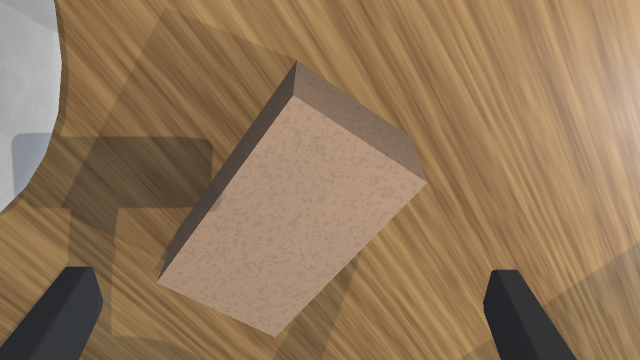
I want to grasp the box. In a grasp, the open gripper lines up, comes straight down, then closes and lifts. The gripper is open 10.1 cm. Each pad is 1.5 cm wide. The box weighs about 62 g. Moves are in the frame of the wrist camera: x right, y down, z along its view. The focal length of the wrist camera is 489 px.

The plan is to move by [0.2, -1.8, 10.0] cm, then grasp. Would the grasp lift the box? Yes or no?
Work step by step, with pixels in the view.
Open fingertips: [200, 199] and [417, 201]
Their height above the table: 0.8 cm
Way in: a finger hits the box at [180, 250].
Answer: No

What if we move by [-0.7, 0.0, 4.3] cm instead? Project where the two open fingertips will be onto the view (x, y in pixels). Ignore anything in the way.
[133, 258] and [424, 260]

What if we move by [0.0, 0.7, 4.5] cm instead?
[156, 276] and [443, 278]

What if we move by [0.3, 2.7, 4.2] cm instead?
[163, 335] and [455, 337]

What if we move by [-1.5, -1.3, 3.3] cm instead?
[98, 222] and [408, 224]

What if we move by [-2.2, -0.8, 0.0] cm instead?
[15, 255] and [404, 258]

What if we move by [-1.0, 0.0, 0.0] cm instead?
[58, 284] and [447, 287]

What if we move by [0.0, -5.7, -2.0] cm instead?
[57, 43] and [517, 48]
